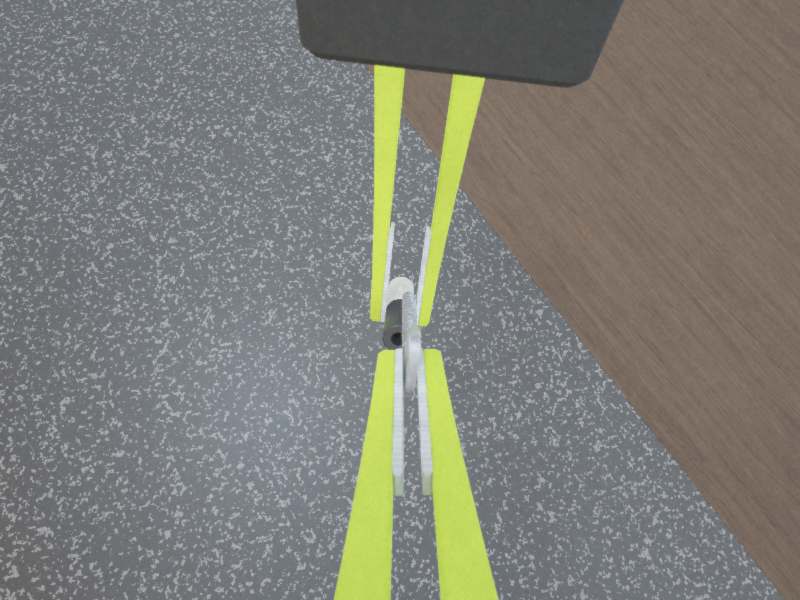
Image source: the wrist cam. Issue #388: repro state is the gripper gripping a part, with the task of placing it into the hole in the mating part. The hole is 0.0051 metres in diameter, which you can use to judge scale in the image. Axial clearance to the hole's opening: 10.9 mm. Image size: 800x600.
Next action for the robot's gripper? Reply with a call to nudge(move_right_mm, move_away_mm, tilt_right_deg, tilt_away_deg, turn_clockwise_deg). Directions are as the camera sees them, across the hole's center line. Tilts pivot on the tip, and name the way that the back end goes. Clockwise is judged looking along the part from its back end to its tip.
nudge(-2.7, 20.4, -1, 0, 0)
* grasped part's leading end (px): (408, 297)
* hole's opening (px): (398, 339)
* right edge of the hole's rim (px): (406, 339)
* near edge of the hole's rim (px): (398, 332)
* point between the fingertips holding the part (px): (409, 357)
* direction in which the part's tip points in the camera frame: [0.01, -0.42, 0.91]
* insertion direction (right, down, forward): [0.02, -0.42, 0.91]
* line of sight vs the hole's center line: 29.9°
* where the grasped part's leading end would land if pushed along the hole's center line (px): (408, 282)
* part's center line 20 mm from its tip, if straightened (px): (408, 330)
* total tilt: 0.9°
